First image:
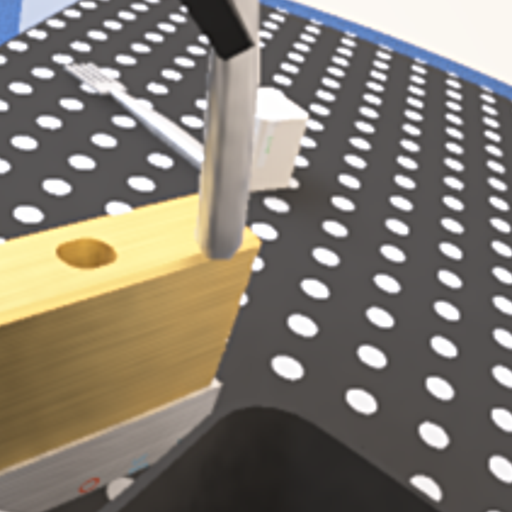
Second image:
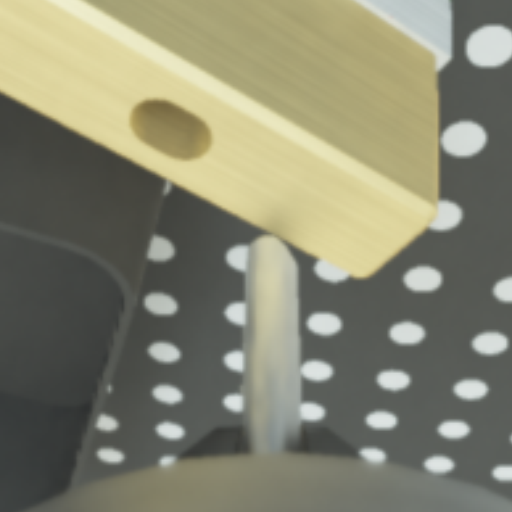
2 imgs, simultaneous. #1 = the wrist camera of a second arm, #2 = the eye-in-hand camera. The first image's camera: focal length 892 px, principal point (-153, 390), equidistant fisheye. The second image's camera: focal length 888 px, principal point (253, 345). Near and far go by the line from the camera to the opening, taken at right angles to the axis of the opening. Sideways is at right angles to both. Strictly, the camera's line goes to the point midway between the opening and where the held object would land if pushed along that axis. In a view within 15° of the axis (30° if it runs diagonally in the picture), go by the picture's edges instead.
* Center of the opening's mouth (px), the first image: (86, 253)
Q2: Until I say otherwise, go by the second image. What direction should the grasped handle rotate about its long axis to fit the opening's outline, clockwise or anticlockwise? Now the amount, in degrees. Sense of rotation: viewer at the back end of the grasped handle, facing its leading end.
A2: Anticlockwise, 29°
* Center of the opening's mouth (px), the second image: (171, 130)
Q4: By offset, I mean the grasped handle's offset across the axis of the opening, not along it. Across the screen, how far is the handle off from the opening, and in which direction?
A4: 24 mm to the right
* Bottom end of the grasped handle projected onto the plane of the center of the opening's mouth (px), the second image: (271, 246)
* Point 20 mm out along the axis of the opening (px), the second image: (150, 206)
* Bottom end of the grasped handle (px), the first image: (217, 255)
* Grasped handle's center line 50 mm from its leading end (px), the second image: (271, 429)
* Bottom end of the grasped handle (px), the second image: (271, 249)
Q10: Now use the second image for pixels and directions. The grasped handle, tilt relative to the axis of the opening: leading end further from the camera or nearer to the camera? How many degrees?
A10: Further, 11°
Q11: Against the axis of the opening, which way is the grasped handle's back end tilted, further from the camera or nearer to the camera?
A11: Nearer
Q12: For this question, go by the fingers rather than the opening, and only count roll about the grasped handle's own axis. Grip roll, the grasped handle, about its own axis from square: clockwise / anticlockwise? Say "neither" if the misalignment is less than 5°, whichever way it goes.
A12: Anticlockwise
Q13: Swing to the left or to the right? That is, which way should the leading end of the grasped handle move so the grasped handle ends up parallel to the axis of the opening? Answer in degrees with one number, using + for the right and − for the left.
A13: +4
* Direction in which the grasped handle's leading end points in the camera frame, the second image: [0.01, -0.69, 0.73]
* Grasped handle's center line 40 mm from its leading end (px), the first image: (232, 100)
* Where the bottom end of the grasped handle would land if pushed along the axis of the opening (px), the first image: (216, 258)
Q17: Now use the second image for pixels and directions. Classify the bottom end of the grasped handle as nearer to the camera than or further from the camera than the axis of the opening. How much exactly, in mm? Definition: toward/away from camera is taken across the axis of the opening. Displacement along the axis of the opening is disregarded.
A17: Further, 25 mm
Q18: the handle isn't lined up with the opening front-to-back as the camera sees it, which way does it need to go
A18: forward, toward the camera
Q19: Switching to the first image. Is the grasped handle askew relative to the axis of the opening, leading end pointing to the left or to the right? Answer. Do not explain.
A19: Right
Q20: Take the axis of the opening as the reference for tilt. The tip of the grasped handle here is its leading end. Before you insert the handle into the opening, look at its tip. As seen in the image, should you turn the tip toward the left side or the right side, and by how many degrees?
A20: The left side, 9 degrees
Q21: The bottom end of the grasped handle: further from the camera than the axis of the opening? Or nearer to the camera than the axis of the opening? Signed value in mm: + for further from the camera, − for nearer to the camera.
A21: +15
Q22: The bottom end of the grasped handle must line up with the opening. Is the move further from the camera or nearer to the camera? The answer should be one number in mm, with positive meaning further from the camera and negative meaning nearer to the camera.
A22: -15
